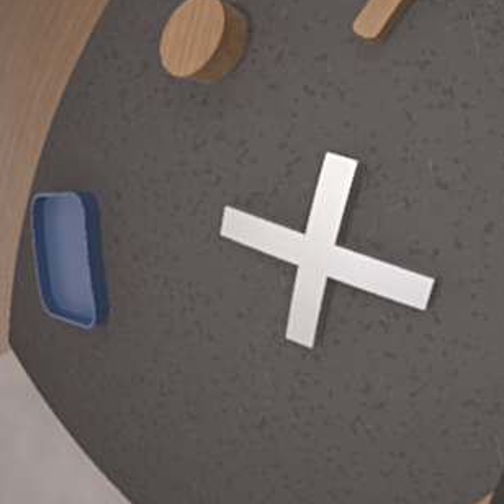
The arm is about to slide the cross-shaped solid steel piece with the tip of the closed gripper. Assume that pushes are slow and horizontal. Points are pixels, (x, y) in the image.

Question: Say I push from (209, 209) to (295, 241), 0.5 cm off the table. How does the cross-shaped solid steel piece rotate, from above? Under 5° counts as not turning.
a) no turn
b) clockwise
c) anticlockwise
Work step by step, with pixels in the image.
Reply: In the image, it goes mostly right.
The center of mass is at (319, 253).
The push's line passes through the center of mass.
Pushing right, through the center of mass, slides it with almost no turn.
Answer: a
